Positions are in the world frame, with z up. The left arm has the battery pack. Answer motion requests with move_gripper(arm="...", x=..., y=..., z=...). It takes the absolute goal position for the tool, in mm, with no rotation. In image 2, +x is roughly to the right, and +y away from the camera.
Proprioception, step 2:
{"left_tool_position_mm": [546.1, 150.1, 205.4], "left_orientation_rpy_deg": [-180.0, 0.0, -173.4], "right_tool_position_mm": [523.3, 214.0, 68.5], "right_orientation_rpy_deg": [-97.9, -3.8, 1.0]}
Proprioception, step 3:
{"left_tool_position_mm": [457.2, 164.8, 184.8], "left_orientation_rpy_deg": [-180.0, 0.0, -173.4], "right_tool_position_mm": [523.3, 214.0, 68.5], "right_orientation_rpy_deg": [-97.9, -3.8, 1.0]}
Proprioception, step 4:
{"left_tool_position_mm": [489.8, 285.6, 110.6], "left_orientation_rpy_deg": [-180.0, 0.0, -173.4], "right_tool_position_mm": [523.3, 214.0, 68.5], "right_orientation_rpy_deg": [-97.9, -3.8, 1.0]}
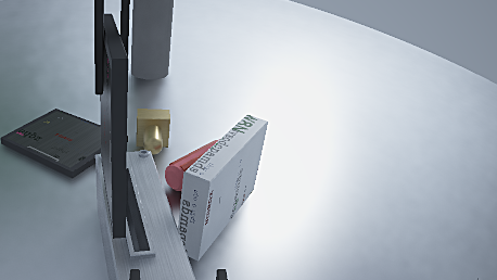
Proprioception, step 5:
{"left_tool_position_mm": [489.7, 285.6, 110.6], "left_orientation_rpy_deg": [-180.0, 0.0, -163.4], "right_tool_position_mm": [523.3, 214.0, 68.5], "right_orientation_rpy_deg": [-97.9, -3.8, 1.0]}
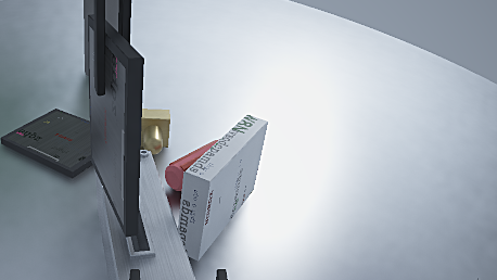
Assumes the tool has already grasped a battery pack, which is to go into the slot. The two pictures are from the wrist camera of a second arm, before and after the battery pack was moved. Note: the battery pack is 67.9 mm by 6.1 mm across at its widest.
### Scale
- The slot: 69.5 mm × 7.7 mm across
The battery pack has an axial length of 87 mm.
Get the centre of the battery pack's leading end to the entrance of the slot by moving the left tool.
move_gripper(arm="left", x=499.8, y=284.0, z=105.5)
